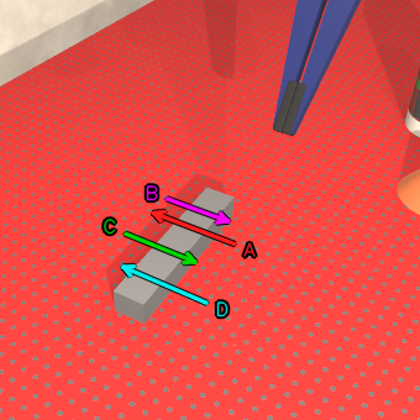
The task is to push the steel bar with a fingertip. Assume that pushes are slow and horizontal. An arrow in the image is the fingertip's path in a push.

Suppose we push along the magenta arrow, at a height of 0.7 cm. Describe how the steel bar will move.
It slides, and turns clockwise by about 25° (seen from above).
